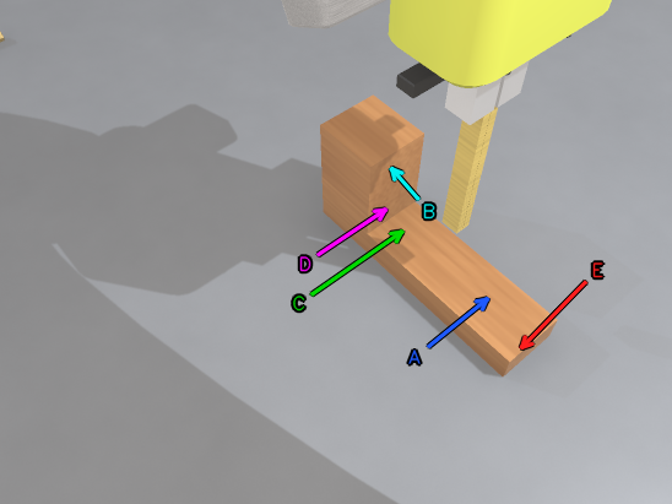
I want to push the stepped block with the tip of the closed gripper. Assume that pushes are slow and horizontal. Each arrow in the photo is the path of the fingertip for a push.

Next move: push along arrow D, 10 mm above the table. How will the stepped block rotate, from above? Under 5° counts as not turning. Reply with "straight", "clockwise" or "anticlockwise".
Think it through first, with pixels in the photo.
The push goes from [318, 254] to [385, 209].
In the photo, it goes mostly right.
The center of mass is at [402, 217]. Projected to the push's height, it's at [400, 234].
The push's line passes above the center of mass.
Pushing right, above the center of mass, turns it clockwise.
Answer: clockwise
